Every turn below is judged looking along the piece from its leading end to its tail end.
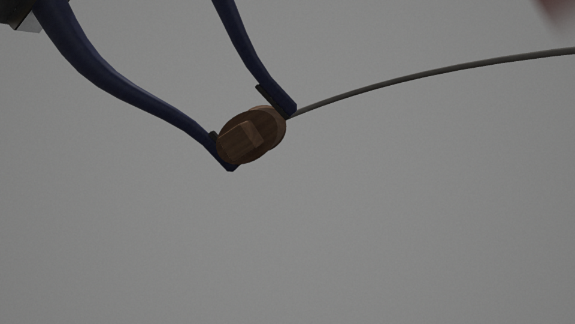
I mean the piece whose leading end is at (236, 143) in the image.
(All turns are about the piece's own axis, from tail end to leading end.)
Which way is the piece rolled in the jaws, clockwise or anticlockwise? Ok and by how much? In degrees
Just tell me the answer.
Clockwise, 10°
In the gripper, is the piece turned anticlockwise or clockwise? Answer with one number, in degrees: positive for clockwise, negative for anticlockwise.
10
